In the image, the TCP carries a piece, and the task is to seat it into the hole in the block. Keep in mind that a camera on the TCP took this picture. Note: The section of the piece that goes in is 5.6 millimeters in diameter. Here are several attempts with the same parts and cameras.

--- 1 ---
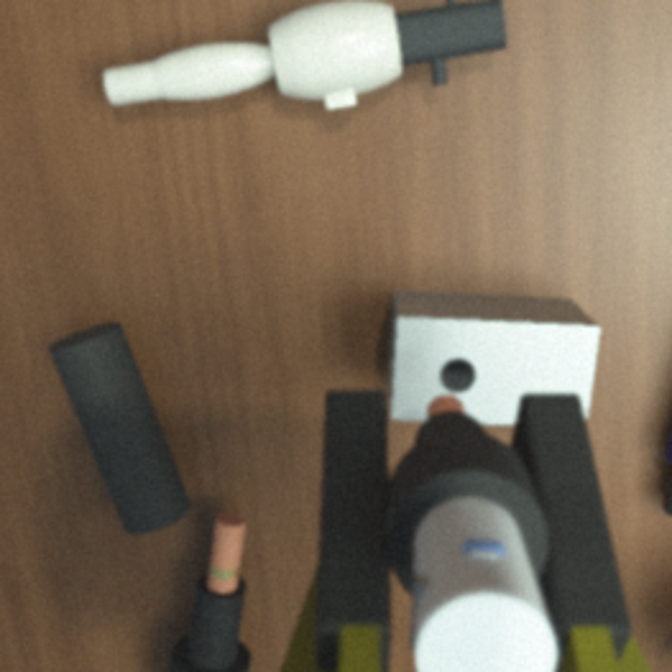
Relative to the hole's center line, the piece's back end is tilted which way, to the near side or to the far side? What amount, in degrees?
3° to the near side
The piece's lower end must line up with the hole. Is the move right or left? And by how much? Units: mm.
3.4 mm right
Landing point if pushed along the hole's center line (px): [433, 366]
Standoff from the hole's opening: 22.0 mm

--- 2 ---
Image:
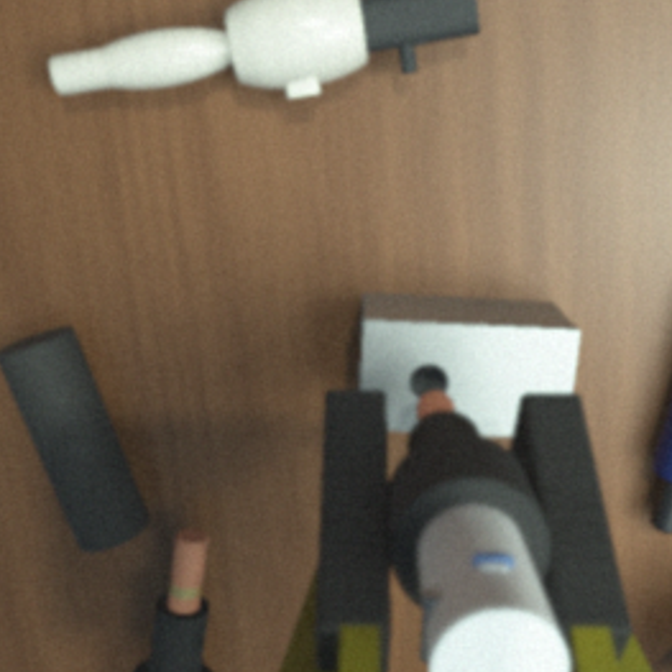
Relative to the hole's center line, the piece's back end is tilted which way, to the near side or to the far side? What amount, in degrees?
0°
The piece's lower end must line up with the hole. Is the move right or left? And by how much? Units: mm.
0.0 mm
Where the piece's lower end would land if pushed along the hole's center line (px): [428, 383]
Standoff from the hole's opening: 12.3 mm

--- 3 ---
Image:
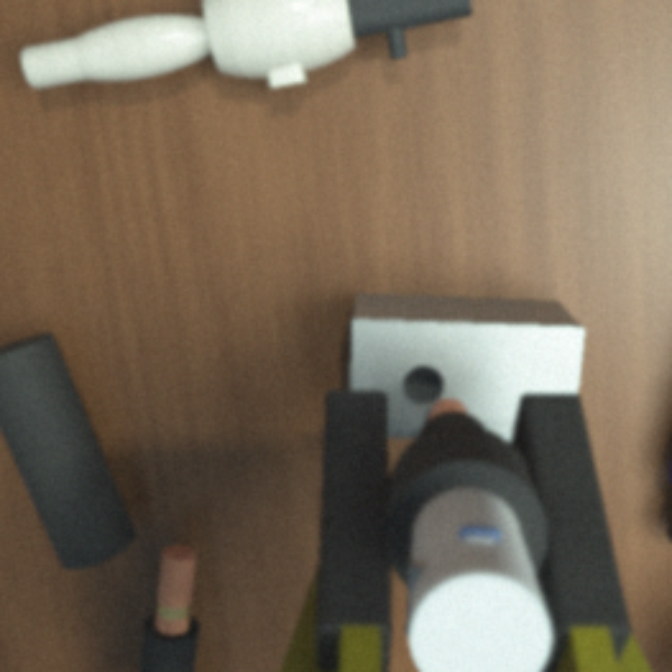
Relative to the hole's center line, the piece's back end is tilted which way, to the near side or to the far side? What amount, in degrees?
2° to the near side
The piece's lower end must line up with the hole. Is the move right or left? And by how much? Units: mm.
2.8 mm left
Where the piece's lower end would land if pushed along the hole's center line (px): [447, 408]
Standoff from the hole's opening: 3.7 mm

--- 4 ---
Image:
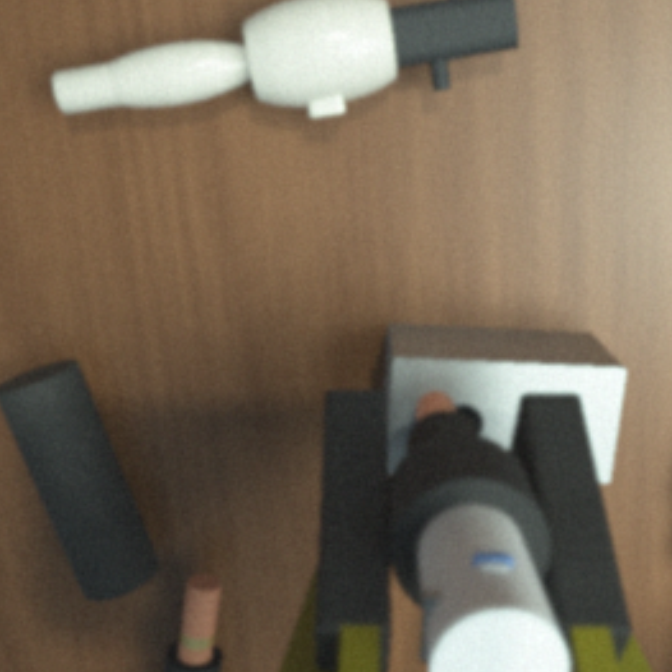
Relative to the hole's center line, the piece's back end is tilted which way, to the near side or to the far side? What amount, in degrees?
0°
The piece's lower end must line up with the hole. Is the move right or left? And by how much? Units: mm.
3.1 mm right
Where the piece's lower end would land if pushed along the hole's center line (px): [435, 408]
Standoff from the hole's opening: 0.1 mm
